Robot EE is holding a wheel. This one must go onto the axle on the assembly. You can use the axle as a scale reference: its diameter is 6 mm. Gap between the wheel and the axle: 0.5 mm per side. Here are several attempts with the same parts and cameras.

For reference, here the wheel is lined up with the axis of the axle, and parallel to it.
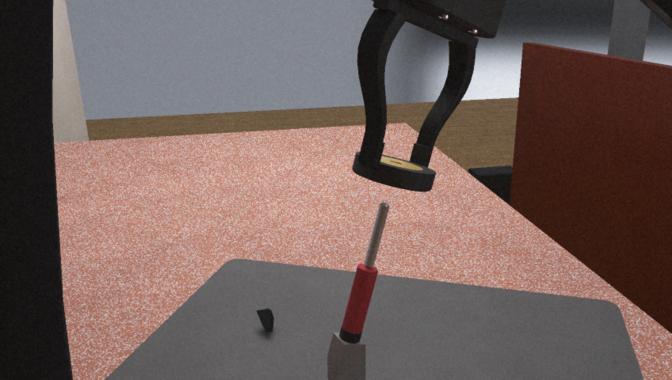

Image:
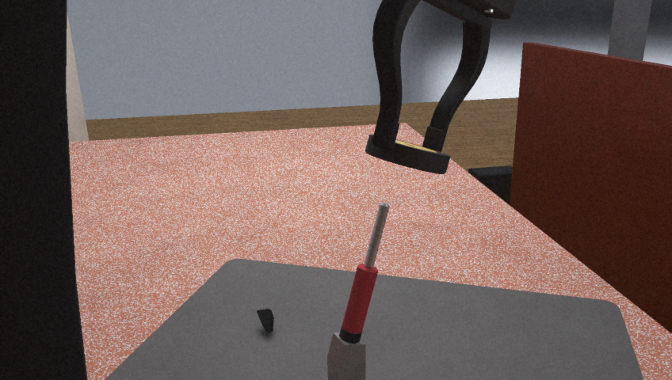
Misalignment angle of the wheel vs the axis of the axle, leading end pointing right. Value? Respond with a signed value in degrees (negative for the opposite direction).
-0.8

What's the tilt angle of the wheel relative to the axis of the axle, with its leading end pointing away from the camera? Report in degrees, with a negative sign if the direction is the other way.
-2.1
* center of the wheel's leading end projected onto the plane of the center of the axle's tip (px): (393, 206)
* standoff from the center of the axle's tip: 25.5 mm

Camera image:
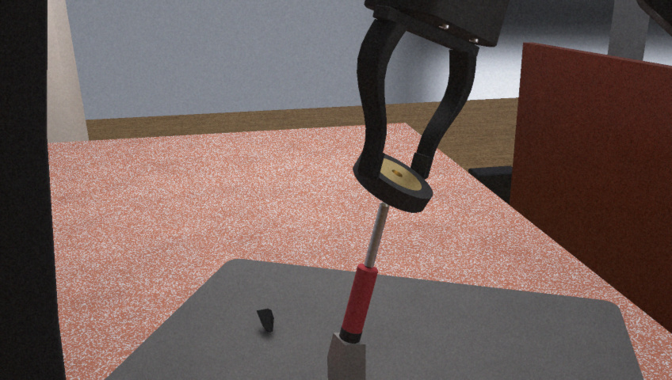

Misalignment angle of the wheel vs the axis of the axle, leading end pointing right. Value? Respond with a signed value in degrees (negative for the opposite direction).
-16.3

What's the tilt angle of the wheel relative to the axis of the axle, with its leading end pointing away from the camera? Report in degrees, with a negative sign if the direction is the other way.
10.9
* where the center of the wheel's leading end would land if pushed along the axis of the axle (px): (383, 203)
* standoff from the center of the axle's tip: 9.2 mm

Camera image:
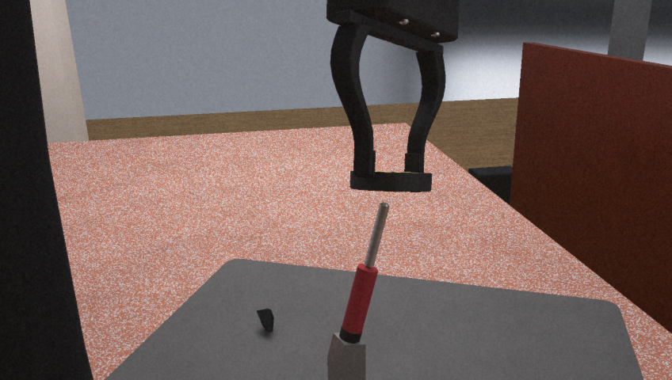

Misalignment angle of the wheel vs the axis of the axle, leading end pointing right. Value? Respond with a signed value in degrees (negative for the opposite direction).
12.7

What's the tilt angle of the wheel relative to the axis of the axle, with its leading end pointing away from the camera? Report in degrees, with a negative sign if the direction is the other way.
-7.3
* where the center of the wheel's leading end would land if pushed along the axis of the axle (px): (386, 203)
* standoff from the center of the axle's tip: 7.9 mm
